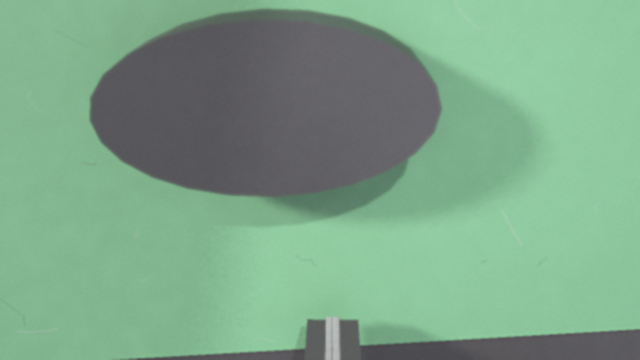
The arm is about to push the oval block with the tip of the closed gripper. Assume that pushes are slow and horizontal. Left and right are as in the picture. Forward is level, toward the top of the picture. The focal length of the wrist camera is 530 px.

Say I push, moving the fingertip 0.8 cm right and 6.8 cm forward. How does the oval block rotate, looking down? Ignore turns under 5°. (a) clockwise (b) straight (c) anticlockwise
c

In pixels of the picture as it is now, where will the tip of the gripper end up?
(373, 98)

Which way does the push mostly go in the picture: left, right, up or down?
up

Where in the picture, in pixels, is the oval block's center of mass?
(267, 104)
